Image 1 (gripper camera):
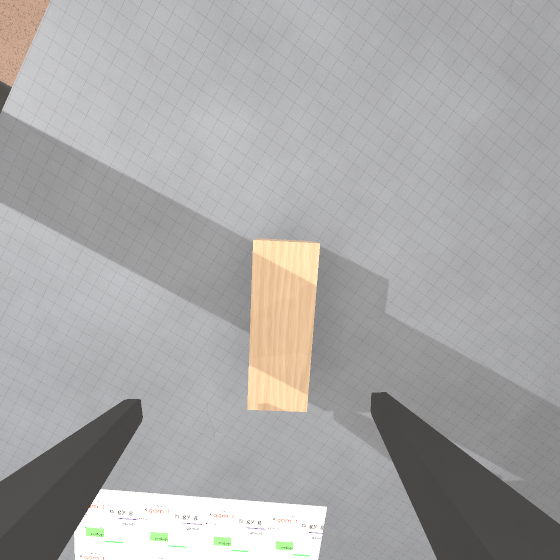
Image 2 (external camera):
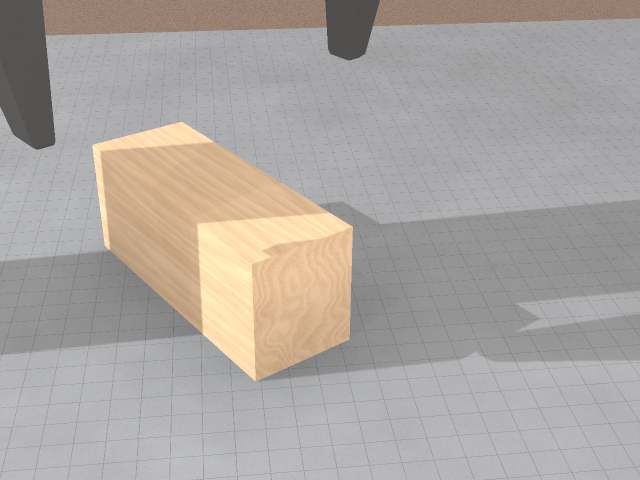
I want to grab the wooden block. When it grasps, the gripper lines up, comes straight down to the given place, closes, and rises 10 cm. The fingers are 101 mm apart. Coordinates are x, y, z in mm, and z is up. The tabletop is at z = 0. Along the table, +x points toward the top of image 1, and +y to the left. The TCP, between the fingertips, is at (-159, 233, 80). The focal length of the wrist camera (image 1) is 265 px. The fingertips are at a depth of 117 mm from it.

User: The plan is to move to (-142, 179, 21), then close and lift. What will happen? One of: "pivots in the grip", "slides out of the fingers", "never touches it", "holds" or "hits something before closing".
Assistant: hits something before closing

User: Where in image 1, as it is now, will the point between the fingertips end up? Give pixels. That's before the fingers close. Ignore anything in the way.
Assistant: (346, 322)

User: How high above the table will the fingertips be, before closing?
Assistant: 21 mm
